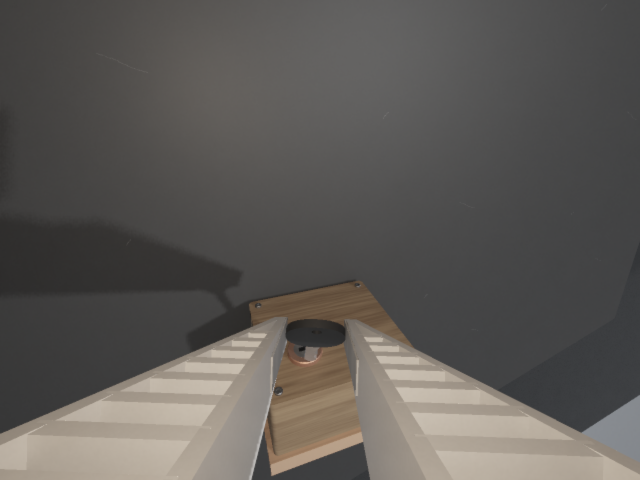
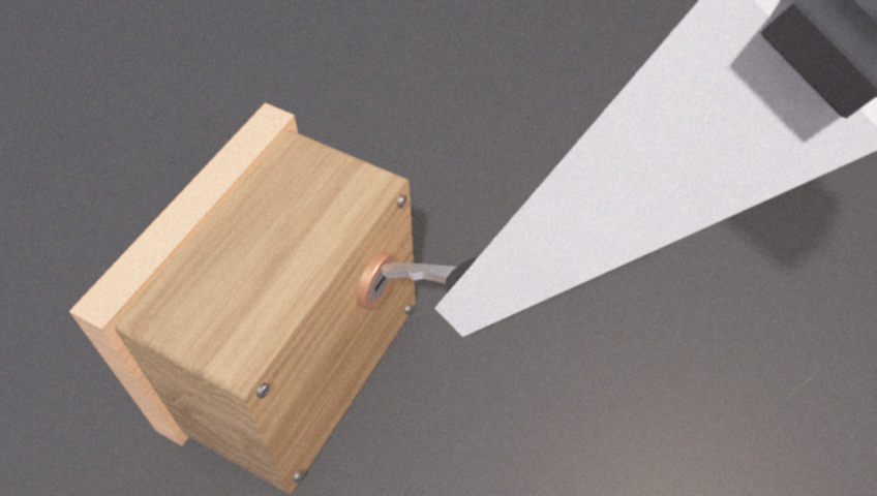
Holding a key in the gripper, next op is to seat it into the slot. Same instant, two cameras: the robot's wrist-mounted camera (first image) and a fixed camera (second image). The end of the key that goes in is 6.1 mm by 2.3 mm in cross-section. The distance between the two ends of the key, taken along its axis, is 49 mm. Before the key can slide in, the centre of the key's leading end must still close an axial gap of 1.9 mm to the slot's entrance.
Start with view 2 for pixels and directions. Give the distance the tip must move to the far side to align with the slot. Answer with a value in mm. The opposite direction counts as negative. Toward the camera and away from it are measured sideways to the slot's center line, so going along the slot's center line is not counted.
8

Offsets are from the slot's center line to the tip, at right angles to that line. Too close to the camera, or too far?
Too close.

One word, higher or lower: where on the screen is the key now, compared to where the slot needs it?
higher

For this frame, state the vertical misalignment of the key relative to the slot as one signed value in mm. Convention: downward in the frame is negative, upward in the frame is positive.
+4 mm

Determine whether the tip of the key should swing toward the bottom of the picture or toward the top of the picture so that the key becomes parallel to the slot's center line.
Up

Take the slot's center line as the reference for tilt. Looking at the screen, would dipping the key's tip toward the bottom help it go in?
No

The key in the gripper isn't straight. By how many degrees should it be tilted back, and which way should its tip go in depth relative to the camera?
21°, tip toward the camera

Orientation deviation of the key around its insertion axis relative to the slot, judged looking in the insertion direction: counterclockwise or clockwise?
clockwise

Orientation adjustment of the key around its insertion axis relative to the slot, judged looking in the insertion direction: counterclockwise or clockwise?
counterclockwise
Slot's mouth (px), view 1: (304, 348)
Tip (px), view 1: (310, 358)
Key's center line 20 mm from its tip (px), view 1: (312, 346)
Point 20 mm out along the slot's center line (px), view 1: (304, 320)
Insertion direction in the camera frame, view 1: [-0.01, 0.88, 0.47]
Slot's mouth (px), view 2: (380, 282)
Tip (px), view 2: (383, 269)
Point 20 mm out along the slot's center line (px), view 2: (438, 309)
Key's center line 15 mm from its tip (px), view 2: (425, 273)
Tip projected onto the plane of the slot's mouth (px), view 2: (378, 267)
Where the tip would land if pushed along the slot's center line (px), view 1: (310, 361)

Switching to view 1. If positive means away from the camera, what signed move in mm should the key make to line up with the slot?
+8 mm

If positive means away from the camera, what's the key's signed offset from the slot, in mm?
-8 mm
